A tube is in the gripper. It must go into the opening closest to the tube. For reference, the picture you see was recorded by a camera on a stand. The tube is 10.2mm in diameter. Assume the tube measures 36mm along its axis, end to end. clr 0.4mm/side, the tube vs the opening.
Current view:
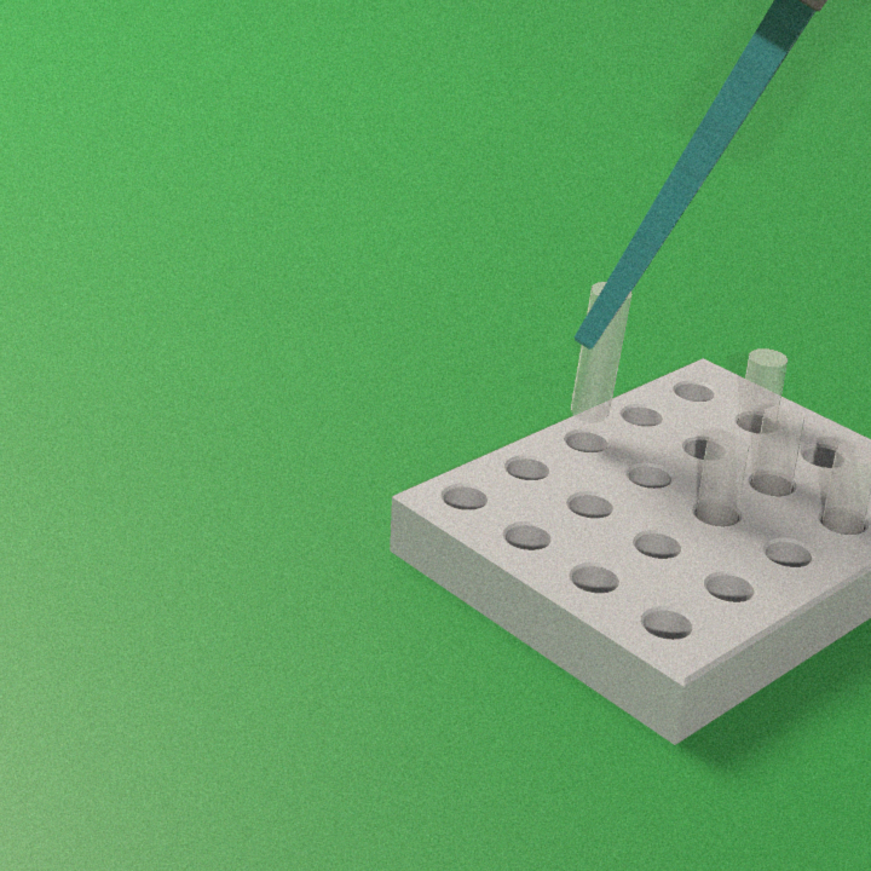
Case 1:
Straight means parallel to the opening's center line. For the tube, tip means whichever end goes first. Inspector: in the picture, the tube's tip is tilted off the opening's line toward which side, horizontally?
Left
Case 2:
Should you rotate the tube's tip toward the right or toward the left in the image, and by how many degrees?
Toward the right, 4°
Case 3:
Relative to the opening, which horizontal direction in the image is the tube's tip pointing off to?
Left
